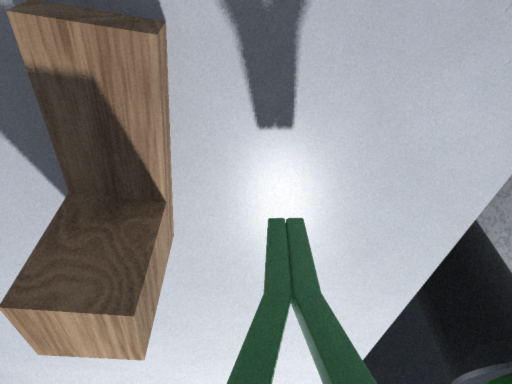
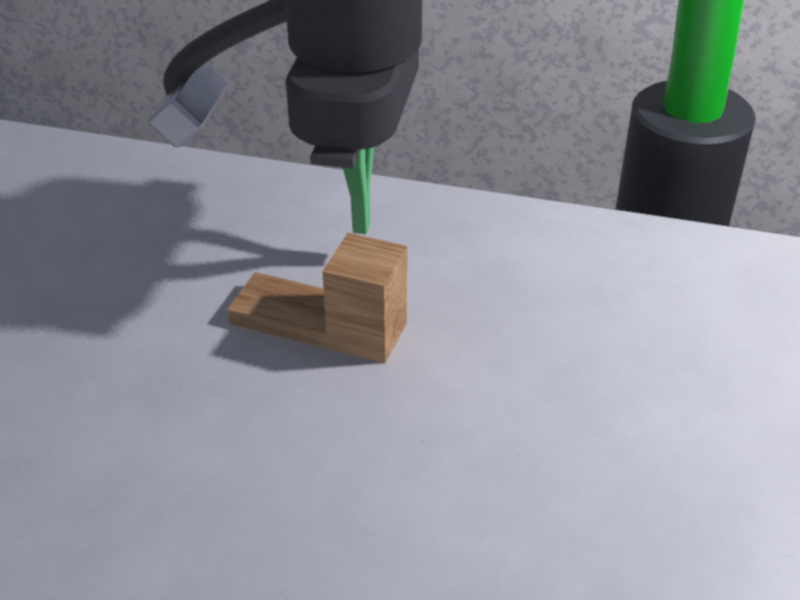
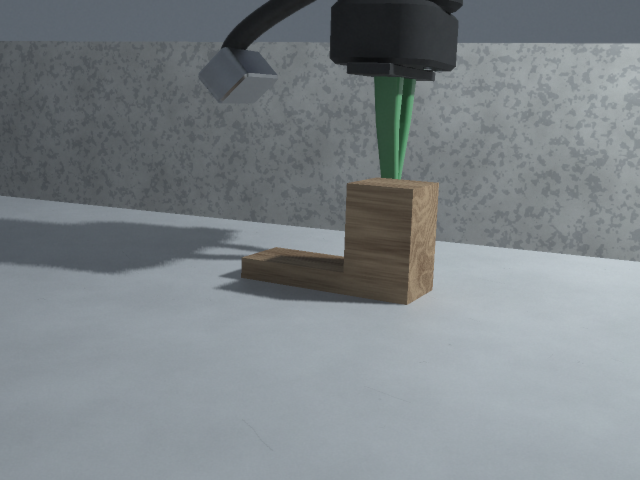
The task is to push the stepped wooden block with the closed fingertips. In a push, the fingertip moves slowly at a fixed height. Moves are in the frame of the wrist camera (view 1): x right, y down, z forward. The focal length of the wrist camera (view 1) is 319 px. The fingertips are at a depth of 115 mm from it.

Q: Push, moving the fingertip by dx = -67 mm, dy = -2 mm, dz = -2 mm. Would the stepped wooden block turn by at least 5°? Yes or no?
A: No

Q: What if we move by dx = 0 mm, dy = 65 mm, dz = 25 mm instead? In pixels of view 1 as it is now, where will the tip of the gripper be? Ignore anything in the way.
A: [279, 368]

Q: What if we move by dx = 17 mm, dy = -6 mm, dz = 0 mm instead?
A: [332, 210]

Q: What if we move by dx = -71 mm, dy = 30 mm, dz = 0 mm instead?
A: [87, 310]

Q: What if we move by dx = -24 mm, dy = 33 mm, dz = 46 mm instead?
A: [228, 281]

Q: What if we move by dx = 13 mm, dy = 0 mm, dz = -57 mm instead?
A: [384, 259]

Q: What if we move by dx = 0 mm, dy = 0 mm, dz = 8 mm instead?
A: [283, 224]
